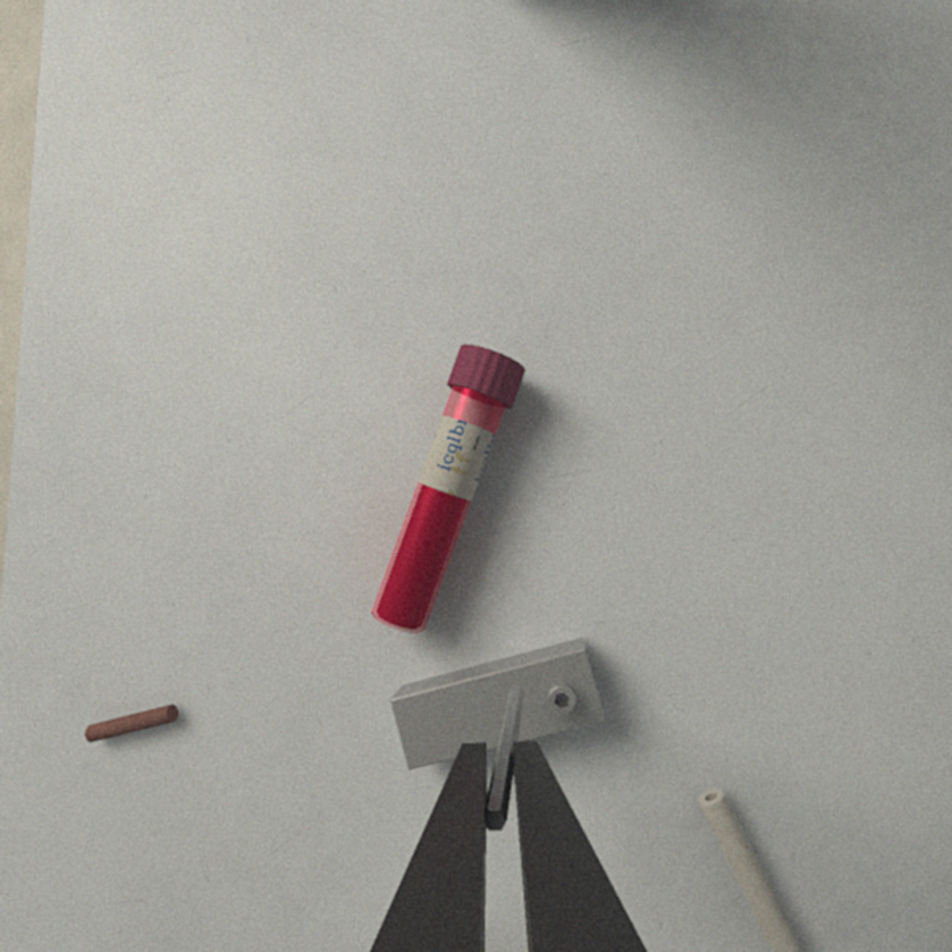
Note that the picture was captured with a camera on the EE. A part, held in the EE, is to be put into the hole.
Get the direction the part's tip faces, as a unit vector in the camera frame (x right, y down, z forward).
[0.11, 0.06, 0.99]
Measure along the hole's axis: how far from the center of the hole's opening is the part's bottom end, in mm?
9.6 mm
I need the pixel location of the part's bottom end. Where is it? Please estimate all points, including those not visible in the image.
[516, 691]
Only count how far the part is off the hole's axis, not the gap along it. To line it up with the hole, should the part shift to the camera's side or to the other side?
the other side
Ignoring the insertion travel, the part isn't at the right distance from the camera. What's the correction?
Move it farther from the camera.
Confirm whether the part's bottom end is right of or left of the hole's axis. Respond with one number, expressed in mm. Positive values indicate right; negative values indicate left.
-14.1
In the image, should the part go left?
No
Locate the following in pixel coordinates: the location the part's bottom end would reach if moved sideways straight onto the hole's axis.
[562, 710]
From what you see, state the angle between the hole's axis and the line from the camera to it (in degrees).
17.6°
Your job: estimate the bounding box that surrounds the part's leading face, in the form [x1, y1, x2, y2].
[509, 684, 524, 697]
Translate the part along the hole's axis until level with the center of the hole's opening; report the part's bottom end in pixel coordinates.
[519, 681]
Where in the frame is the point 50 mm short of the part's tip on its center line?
[504, 764]
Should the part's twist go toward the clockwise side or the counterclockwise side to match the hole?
counterclockwise
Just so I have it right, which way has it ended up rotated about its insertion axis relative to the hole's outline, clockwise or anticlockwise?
Clockwise
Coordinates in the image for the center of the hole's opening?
[562, 700]
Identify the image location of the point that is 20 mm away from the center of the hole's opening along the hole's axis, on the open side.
[562, 723]
